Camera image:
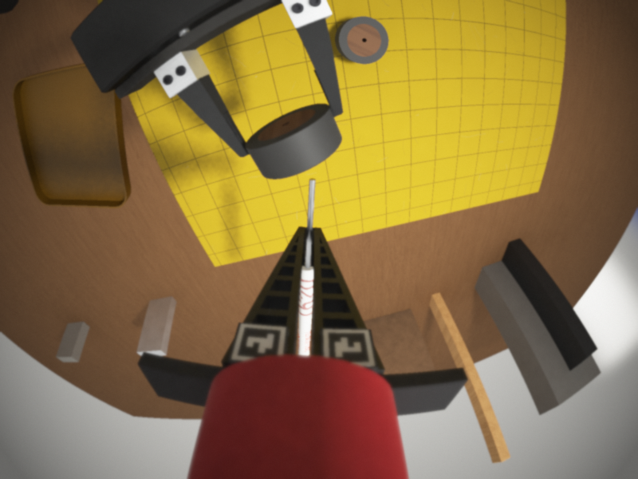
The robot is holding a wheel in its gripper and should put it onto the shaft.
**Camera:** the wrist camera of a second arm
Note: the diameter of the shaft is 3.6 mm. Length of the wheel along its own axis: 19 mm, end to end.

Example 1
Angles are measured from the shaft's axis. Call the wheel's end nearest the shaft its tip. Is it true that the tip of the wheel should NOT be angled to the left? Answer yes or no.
no
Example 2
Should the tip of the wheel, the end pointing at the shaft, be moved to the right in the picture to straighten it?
No
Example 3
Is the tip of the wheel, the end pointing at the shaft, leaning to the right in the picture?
Yes
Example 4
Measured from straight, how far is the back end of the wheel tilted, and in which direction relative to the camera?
8°, toward the camera
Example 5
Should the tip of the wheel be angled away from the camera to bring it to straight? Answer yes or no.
no
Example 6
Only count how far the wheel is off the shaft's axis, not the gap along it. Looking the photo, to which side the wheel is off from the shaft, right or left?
Left
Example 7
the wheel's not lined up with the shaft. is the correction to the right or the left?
to the right
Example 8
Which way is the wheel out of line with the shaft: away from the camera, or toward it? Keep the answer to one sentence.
It is out of line away from the camera.
